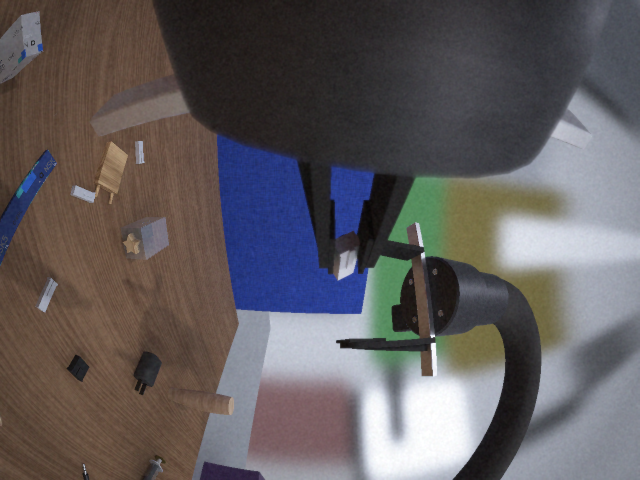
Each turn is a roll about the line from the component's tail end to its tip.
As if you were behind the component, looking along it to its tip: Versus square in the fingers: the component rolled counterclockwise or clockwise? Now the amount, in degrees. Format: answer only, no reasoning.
29° counterclockwise

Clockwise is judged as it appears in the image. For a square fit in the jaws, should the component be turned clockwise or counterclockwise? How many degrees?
29° clockwise

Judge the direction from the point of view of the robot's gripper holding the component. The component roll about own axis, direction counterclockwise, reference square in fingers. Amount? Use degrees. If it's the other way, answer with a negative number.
29

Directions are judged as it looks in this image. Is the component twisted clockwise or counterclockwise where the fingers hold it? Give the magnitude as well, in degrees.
29° counterclockwise
